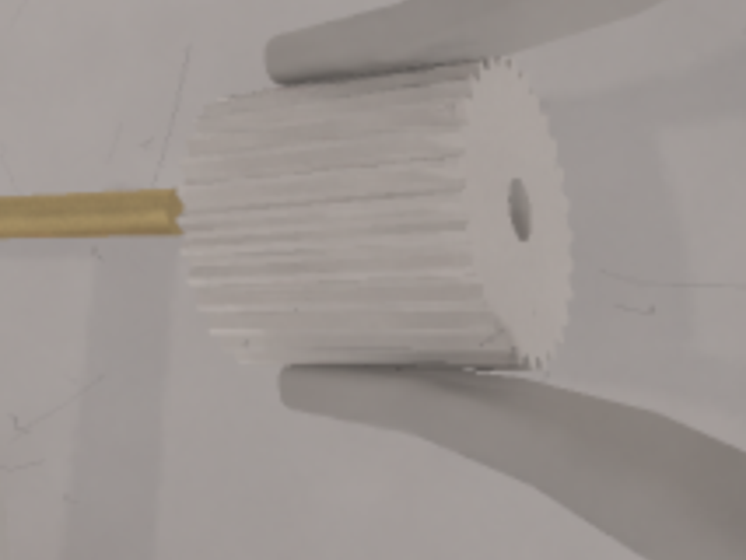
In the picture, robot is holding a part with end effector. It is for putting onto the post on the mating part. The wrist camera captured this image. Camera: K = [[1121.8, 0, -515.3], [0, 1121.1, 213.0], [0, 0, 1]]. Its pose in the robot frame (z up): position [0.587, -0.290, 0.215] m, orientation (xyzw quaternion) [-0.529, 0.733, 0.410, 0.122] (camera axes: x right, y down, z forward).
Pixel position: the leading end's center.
(245, 229)

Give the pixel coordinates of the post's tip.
(177, 211)

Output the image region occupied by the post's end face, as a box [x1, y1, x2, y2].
[166, 188, 188, 235]

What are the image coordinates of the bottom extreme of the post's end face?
(178, 235)

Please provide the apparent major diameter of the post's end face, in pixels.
48 px

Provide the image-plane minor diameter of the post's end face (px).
22 px

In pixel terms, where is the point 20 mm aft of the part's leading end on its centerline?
(481, 212)

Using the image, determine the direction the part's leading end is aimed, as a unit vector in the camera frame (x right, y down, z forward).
[-0.54, 0.09, 0.83]

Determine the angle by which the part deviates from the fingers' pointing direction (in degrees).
34°

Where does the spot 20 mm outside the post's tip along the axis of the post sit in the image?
(392, 204)

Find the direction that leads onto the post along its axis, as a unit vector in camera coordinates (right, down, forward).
[-0.58, 0.04, 0.81]

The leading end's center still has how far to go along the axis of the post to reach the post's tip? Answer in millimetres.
7.5 mm

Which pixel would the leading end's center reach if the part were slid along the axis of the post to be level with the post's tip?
(171, 231)

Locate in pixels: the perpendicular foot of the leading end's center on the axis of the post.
(251, 209)

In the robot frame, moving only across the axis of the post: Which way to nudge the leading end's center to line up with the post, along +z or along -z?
-z

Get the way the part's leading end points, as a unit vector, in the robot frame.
[-0.07, 0.99, -0.15]

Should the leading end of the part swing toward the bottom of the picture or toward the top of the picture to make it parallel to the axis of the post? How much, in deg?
Up, 3°

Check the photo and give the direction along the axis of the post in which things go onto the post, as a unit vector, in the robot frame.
[0.00, 0.99, -0.15]

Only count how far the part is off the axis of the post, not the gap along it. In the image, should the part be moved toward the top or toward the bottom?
Top

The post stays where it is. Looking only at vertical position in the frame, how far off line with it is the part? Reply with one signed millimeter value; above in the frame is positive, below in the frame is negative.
-2.2 mm

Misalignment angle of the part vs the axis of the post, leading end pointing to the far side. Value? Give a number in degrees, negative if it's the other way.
2

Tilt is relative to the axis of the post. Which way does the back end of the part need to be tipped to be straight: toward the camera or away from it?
The back end needs to be tipped away from the camera.

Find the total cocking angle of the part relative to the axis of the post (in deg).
4°
